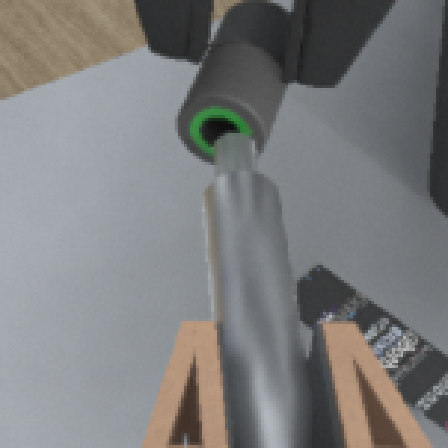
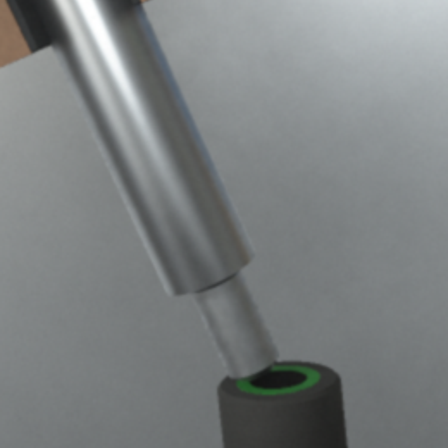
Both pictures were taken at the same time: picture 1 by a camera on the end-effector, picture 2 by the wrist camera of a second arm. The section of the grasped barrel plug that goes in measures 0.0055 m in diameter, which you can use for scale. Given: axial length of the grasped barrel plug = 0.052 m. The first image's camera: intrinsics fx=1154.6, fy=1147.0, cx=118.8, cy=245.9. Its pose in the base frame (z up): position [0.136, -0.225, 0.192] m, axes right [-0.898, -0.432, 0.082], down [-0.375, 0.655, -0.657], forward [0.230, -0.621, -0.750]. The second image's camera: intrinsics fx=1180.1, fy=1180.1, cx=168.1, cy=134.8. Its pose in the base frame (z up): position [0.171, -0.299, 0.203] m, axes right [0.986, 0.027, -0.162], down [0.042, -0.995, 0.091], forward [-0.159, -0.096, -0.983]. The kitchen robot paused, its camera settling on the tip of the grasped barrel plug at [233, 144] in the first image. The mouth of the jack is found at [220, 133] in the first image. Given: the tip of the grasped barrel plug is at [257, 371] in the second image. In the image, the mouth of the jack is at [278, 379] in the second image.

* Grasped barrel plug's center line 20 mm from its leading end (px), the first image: [246, 250]
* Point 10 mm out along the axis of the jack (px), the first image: [200, 181]
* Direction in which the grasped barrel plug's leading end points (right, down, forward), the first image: [-0.01, -0.69, 0.72]
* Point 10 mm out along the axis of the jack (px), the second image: [267, 280]
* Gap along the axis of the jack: 1 mm
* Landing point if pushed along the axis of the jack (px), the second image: [258, 378]
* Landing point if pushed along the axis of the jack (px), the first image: [234, 141]

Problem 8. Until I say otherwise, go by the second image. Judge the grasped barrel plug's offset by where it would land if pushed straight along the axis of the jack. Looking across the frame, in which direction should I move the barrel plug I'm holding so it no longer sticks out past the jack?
To the right.

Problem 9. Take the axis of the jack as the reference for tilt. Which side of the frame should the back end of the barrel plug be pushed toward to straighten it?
Right

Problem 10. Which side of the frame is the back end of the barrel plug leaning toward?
Left

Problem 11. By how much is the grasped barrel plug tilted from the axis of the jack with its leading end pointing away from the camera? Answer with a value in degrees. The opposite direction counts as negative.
1

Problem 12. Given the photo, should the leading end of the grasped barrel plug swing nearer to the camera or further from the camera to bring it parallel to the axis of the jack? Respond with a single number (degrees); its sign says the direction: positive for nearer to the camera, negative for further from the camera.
1
